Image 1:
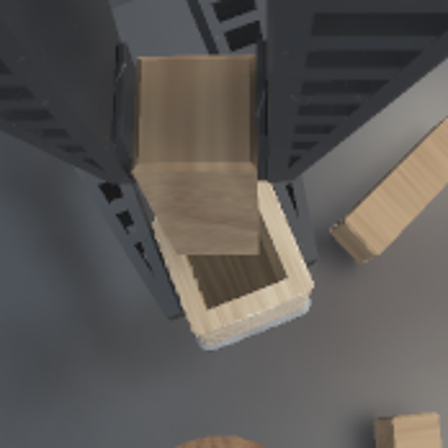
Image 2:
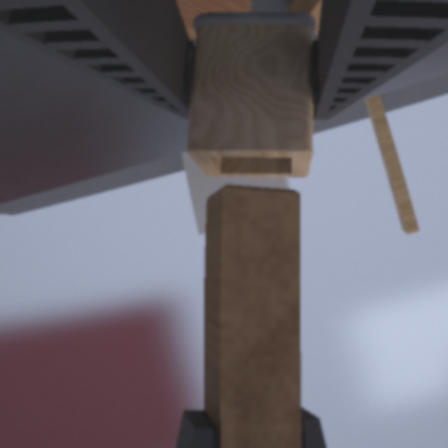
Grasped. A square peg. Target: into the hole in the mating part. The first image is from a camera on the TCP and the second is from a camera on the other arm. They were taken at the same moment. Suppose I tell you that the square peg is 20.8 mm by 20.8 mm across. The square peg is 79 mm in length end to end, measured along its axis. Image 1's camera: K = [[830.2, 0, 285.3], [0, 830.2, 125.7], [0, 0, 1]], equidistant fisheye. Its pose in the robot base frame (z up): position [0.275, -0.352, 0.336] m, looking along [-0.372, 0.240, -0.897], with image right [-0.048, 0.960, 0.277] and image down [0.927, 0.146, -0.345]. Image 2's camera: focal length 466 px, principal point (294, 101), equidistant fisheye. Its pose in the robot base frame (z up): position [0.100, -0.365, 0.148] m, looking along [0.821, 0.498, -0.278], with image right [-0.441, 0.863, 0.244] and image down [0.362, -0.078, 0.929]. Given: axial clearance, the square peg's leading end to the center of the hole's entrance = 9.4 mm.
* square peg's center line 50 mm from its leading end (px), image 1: (205, 159)
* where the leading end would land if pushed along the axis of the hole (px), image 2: (251, 159)
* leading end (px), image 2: (251, 192)
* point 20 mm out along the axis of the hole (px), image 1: (228, 239)
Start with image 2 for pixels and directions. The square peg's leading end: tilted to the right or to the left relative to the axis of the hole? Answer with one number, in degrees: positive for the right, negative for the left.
0
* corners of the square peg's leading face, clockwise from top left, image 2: (211, 194), (226, 184), (294, 189), (271, 199)
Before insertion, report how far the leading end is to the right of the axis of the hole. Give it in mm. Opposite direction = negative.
-0.5
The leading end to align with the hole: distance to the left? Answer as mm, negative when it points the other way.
-0.5
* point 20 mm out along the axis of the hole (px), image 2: (252, 233)
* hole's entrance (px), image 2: (253, 166)
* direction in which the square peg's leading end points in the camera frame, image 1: [-0.03, 0.33, 0.94]
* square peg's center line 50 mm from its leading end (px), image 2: (249, 372)
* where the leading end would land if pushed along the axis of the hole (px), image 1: (219, 223)
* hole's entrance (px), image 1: (231, 254)
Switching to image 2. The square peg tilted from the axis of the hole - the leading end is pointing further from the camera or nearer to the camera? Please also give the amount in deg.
0 degrees
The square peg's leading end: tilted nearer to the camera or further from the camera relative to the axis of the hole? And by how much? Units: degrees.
0 degrees
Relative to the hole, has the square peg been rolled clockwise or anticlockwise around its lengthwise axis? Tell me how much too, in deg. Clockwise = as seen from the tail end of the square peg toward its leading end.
clockwise, 21 degrees
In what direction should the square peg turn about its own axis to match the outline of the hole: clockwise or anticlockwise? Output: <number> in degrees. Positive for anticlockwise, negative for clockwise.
21
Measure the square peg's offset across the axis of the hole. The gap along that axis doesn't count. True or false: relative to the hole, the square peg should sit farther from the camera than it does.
True
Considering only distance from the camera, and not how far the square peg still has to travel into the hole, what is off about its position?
It is too close to the camera
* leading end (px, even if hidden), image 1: (218, 216)
